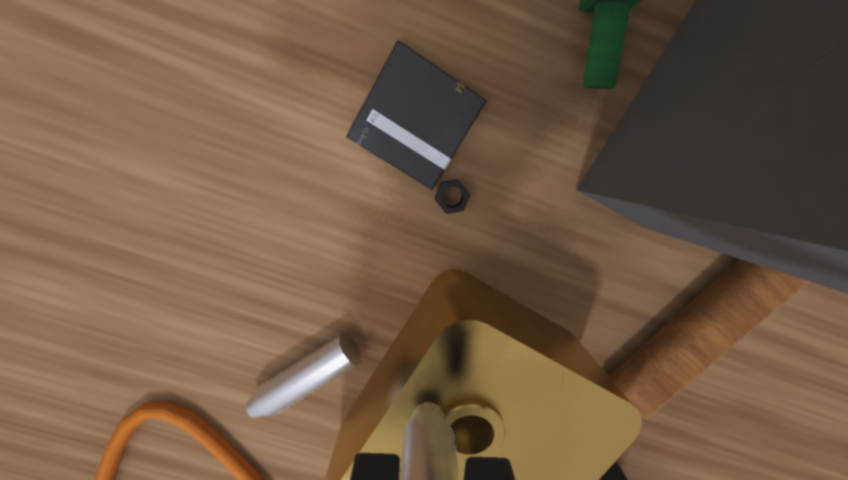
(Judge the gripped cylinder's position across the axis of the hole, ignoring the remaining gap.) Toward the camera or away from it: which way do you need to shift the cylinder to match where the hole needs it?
Away

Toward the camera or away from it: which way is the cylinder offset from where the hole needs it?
Toward

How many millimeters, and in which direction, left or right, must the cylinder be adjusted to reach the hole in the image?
10.0 mm, right

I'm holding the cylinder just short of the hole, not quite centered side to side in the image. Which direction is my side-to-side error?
Leftward.
